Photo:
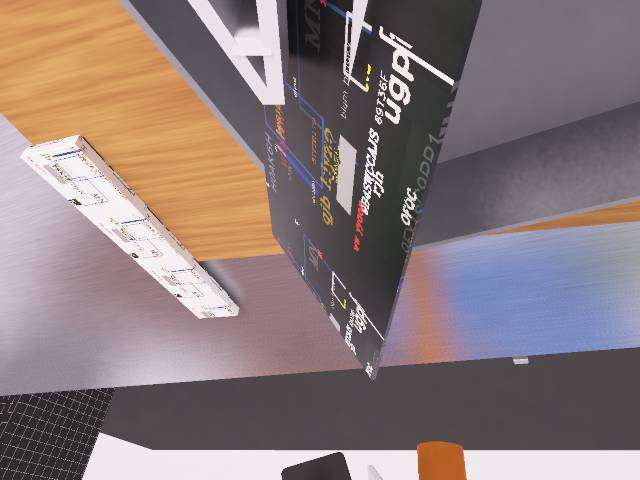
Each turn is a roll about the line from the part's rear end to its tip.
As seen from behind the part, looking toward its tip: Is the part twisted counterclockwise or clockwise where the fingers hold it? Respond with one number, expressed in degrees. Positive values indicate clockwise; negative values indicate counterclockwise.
-30
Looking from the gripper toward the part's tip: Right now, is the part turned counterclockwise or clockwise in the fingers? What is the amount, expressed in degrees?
30° counterclockwise
